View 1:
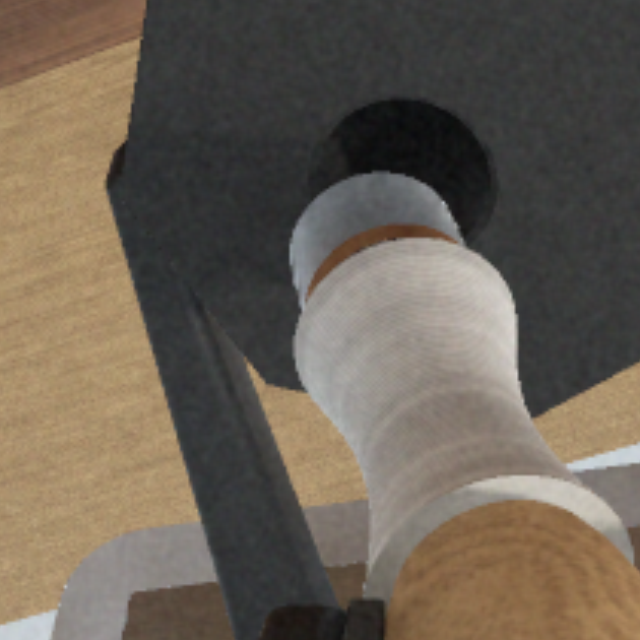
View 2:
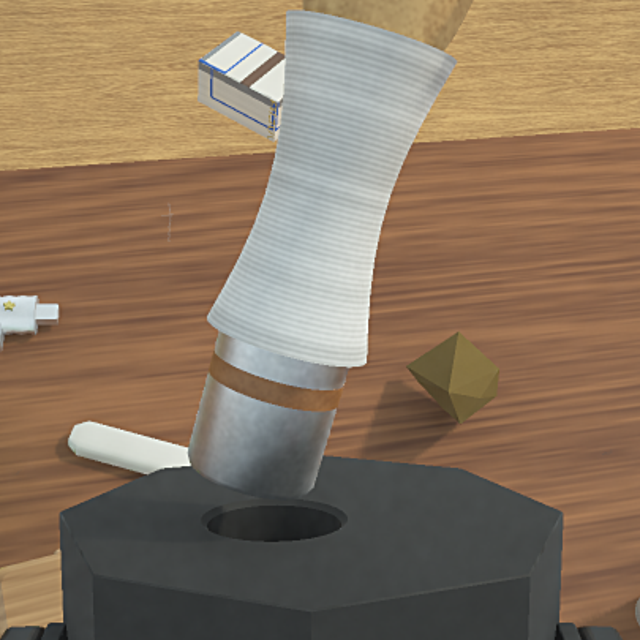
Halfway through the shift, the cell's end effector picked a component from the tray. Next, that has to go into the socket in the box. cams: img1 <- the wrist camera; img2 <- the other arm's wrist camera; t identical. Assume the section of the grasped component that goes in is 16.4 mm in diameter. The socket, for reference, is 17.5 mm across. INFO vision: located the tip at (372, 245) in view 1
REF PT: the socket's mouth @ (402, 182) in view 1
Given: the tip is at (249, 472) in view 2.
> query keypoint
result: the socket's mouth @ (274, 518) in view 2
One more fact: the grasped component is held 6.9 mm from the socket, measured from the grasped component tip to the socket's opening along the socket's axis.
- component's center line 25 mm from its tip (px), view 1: (422, 381)
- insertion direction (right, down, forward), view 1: [0.03, -0.38, 0.92]
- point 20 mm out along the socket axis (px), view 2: (273, 365)
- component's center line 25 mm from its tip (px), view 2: (303, 281)
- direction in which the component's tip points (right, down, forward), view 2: [-0.27, 0.94, 0.22]
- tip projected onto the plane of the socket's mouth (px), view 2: (250, 525)
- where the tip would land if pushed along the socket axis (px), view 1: (380, 214)
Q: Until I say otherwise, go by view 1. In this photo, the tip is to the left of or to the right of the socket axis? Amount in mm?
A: 1 mm left
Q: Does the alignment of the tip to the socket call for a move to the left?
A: no
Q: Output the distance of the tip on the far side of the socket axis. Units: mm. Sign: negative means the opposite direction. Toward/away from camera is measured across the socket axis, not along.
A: 4
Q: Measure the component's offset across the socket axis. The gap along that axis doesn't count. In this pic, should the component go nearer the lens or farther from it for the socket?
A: Nearer
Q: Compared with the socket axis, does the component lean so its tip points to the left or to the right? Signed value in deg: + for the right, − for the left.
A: -16
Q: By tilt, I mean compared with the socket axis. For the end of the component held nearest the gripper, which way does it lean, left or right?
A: right
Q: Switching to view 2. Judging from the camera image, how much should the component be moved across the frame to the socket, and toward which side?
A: 3 mm toward the right
